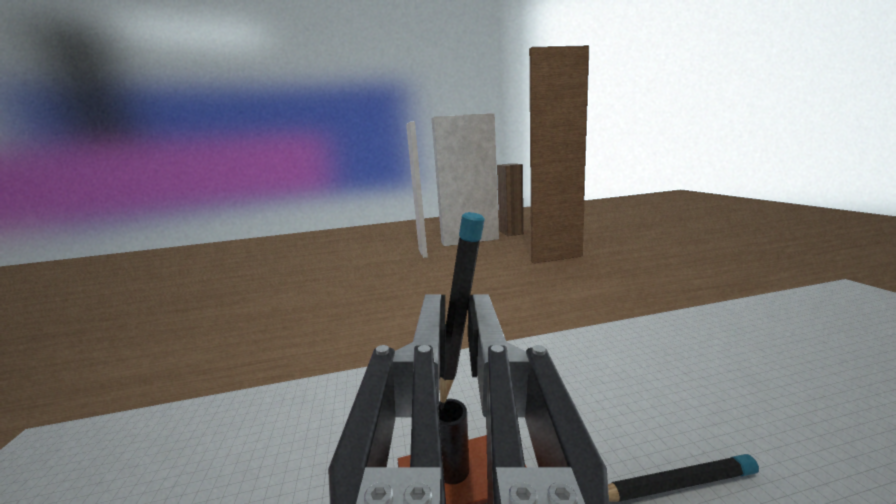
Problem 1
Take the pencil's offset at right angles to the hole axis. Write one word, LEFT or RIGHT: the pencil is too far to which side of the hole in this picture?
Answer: LEFT
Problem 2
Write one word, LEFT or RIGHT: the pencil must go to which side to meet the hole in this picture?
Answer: RIGHT
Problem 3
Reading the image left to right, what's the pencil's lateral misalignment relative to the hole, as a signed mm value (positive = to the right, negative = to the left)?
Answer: -4 mm
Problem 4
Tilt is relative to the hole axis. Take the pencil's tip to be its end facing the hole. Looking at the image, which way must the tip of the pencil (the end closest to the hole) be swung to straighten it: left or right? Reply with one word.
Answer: right
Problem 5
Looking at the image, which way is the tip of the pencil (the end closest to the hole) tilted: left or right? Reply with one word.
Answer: left
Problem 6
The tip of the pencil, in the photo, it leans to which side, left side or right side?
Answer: left
